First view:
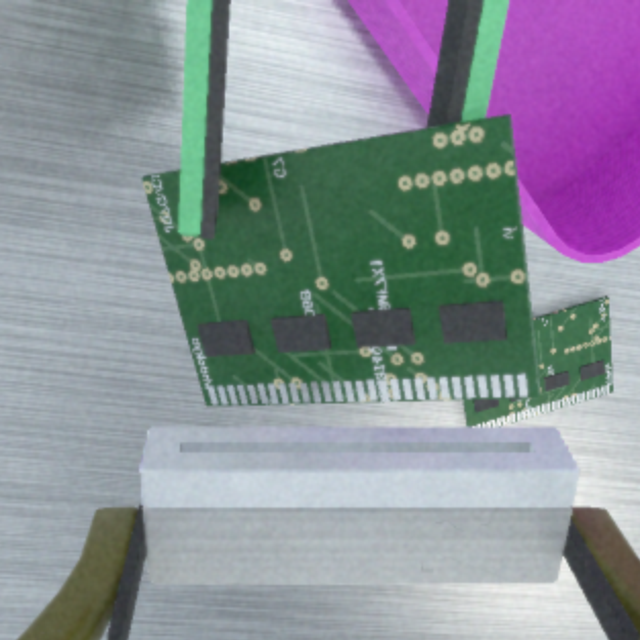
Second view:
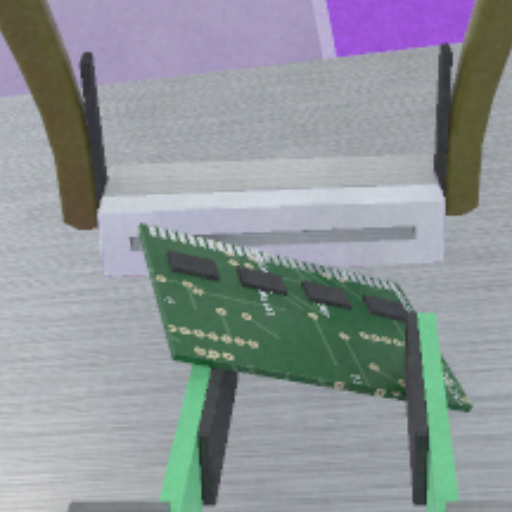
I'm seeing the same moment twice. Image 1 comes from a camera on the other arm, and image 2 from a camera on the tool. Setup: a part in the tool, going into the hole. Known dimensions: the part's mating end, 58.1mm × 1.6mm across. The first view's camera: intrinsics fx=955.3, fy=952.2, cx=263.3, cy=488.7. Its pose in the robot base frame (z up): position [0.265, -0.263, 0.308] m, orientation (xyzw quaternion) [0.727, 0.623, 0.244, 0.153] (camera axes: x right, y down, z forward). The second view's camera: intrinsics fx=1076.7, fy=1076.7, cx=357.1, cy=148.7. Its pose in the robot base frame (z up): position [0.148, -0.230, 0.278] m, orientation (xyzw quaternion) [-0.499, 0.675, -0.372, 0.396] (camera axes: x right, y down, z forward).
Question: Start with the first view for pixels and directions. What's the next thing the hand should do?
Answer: Swing the part's tail end 14 degrees to the right and 3 degrees nearer to the camera, pivoting on its leading end. Roll it 25 degrees anticlockwise, as seen from its tail end. Then push it straight in.
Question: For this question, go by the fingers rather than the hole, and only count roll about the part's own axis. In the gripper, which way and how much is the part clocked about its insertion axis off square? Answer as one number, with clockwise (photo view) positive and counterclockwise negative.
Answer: 26°
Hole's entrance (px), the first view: (356, 447)
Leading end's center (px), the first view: (359, 401)
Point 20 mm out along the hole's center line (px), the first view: (362, 337)
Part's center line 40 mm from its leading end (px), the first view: (309, 152)
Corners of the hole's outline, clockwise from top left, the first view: (180, 442), (530, 442), (535, 452), (179, 452)
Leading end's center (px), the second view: (275, 257)
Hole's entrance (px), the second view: (274, 238)
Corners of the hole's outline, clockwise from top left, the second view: (129, 237), (416, 226), (416, 239), (130, 251)
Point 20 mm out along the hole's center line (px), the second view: (276, 288)
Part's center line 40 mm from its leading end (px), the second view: (332, 383)
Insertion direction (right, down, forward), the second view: [-0.08, -0.41, 0.91]
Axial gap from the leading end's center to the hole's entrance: 9 mm
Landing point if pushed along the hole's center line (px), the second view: (274, 236)
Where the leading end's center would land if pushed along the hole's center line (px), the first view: (356, 448)
